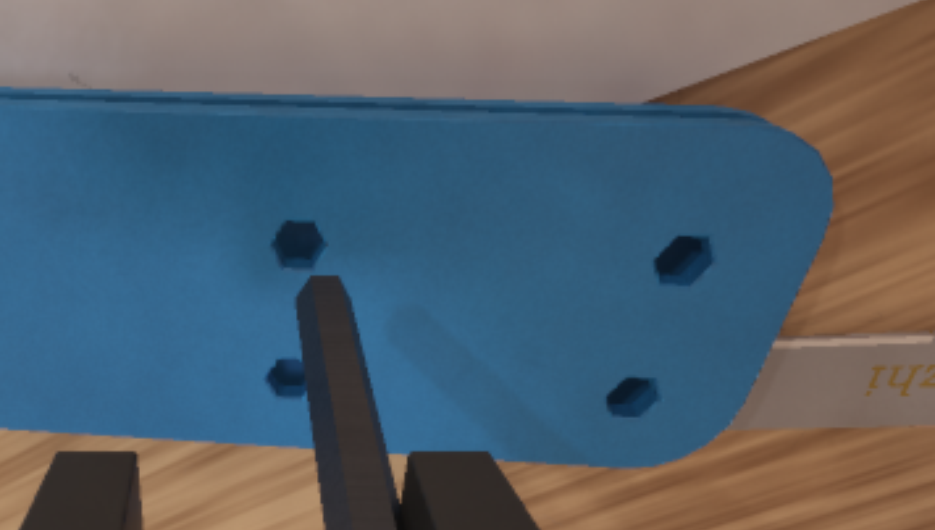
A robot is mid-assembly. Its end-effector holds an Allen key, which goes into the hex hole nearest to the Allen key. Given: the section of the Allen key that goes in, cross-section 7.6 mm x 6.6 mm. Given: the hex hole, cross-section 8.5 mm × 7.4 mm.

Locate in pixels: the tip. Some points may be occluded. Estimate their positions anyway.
(322, 297)

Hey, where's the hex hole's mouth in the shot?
(298, 246)

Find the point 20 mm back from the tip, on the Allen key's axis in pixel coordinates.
(337, 379)

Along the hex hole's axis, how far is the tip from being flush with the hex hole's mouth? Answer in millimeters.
18.6 mm

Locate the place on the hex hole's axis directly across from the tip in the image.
(293, 293)

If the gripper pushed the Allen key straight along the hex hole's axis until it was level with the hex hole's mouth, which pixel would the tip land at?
(323, 249)

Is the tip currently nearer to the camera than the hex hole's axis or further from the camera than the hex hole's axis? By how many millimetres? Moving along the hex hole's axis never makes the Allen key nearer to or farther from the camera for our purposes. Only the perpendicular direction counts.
0.3 mm further

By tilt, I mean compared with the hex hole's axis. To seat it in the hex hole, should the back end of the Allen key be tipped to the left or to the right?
left

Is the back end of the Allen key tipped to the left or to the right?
right

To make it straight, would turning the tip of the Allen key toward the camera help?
No

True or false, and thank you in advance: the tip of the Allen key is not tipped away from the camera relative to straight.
True
